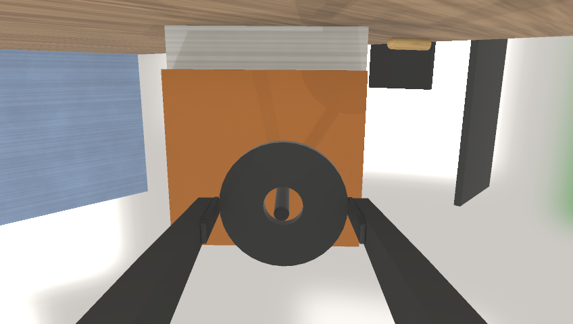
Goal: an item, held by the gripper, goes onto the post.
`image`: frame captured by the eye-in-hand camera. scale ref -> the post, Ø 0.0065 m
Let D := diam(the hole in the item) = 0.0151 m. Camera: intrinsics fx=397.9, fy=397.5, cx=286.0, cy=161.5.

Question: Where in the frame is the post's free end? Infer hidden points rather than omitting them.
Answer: (281, 214)

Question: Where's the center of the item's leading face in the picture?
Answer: (283, 202)

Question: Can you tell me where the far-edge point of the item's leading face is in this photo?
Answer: (280, 260)

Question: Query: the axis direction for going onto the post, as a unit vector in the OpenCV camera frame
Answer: [0.01, -0.22, 0.97]

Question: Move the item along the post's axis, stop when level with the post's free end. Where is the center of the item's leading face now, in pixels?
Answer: (284, 195)

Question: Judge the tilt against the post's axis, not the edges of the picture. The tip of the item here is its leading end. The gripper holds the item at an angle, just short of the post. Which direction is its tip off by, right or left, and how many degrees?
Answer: Right, 2.3 degrees

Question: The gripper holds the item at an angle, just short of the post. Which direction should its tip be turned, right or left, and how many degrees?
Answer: Left, 2.3 degrees

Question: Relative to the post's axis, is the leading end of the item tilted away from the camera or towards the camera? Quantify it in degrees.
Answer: Away, 1.5°

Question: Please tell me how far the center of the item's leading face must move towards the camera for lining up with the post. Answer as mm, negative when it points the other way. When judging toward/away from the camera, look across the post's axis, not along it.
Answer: -8

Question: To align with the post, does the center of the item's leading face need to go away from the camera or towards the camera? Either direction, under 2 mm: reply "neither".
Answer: Away

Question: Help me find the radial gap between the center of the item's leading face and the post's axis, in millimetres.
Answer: 8 mm
